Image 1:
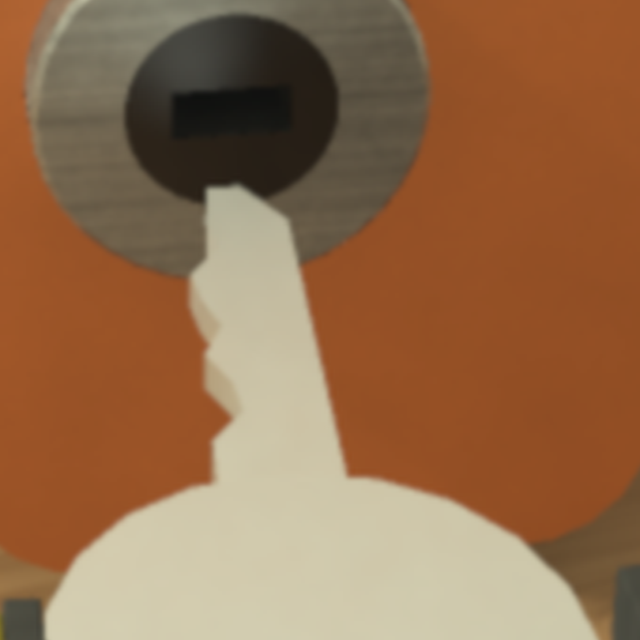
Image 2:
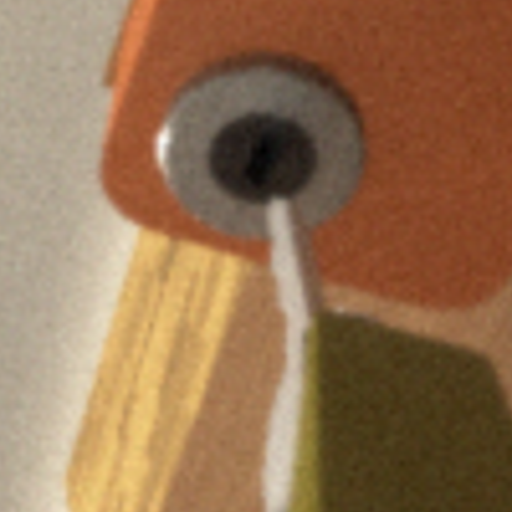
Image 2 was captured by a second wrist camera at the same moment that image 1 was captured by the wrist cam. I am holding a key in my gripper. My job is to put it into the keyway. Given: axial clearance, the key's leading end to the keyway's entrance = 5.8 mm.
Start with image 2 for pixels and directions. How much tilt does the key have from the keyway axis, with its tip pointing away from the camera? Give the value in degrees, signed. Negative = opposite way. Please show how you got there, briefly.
Tip at (280, 205)
10 mm back along its center line: (292, 266)
If it were straight, that would be at (279, 262)
The difference has a component of 4.7 px farther from the camera
At about 7.74 px/mm, that's 4.7 / 7.74 = 0.6 mm
Its back end leans asin(0.6 / 10) = 3° that way, so its tip points closer to the camera
=> -3
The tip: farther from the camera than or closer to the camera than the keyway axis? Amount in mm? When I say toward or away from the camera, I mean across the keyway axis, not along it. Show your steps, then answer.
Image 2: tip at (280, 205), keyway at (262, 159)
Image 1: tip at (223, 203), keyway at (231, 111)
Let g be the gap along the axis, d the offset away from image 2's camera, and s the offset to the right in image 2
s ≈ 2.0 mm
In image 2 it looks 4.9 mm out along the axis: 0.56 g + 0.83 d - 0.01 s = 4.9
In image 1 it looks -1.9 mm across the axis (right is positive): -1.0 d + 0.06 s = -1.9
Solving: g = 5.8 mm, d = 2.0 mm
=> Farther, 2.0 mm
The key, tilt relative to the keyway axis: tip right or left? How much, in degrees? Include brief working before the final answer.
Tip at (280, 205)
10 mm back along its center line: (292, 266)
If it were straight, that would be at (279, 262)
The difference has a component of 13.7 px right
At about 9.86 px/mm, that's 13.7 / 9.86 = 1.4 mm
Its back end leans asin(1.4 / 10) = 8° that way, so its tip points left
=> Left, 8°
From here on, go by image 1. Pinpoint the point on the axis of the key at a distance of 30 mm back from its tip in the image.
(304, 619)
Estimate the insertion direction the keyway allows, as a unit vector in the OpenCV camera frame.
[-0.02, -0.41, 0.91]
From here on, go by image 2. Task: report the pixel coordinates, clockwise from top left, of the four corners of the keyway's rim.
(260, 131), (285, 139), (265, 187), (240, 179)
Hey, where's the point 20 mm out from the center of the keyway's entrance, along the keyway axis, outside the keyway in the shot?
(258, 271)
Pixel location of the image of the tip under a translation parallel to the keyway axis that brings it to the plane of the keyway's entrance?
(280, 175)
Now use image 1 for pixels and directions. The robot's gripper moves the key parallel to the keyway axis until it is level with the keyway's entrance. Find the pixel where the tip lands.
(209, 153)
